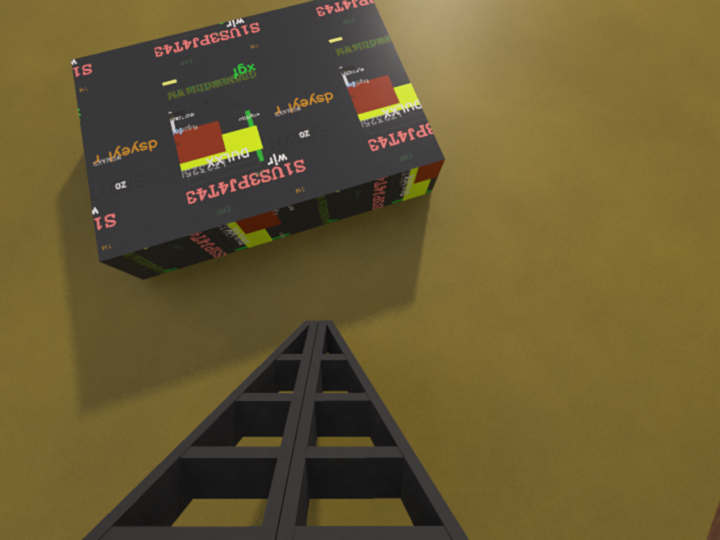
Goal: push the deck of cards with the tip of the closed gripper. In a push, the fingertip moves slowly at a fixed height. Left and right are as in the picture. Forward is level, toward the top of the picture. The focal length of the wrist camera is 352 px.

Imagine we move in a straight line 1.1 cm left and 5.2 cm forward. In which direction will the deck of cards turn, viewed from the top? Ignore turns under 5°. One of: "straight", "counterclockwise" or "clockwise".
counterclockwise

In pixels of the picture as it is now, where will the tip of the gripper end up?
[287, 155]

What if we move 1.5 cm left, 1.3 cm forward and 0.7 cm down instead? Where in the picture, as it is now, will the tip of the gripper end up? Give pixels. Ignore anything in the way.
[272, 289]
